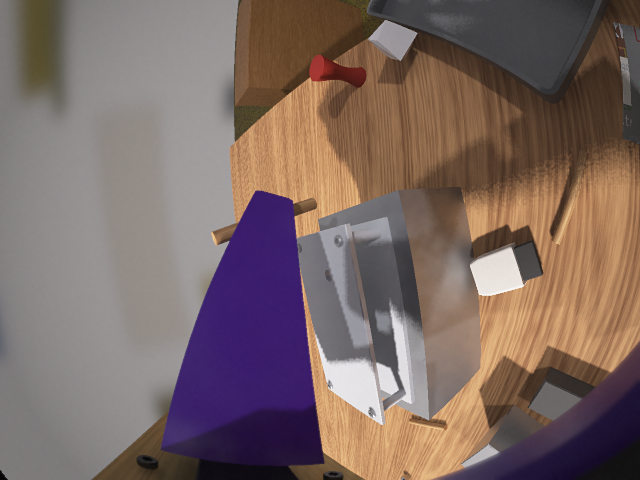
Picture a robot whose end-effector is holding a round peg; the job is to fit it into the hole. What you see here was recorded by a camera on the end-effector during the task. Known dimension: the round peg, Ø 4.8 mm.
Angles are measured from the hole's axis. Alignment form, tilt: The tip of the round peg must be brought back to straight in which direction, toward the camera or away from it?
The tip must be brought back 5° toward the camera.
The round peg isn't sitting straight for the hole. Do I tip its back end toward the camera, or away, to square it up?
Away
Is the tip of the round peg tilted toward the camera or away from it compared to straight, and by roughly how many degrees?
Away from the camera, 5°
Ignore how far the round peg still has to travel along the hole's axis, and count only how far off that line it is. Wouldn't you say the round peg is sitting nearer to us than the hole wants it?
Yes
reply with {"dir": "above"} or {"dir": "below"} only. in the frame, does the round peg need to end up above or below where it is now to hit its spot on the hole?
{"dir": "below"}
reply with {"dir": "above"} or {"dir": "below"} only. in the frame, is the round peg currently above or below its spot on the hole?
{"dir": "above"}
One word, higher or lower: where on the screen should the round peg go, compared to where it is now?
lower
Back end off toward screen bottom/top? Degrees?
Toward screen bottom, 11°
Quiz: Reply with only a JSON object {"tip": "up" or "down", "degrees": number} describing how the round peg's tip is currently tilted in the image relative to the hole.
{"tip": "up", "degrees": 11}
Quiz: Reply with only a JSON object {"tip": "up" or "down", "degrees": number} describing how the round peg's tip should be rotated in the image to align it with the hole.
{"tip": "down", "degrees": 11}
